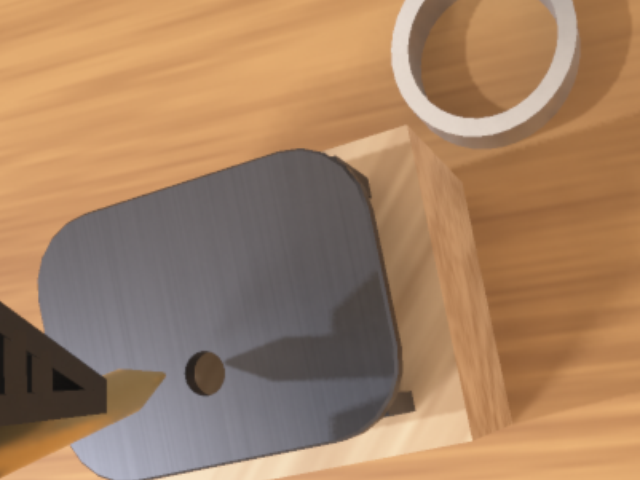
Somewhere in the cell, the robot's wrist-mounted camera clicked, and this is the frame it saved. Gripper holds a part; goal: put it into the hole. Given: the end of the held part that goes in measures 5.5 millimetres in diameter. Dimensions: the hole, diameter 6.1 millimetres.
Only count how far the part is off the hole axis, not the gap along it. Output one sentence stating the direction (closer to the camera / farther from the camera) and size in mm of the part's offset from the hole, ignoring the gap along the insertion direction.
The part is 2 mm farther from the camera.
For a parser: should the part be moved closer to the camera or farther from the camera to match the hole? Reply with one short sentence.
It should be moved closer to the camera.
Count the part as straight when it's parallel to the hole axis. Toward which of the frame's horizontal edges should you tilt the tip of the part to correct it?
Toward the bottom edge
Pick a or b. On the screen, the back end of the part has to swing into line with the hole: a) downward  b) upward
b
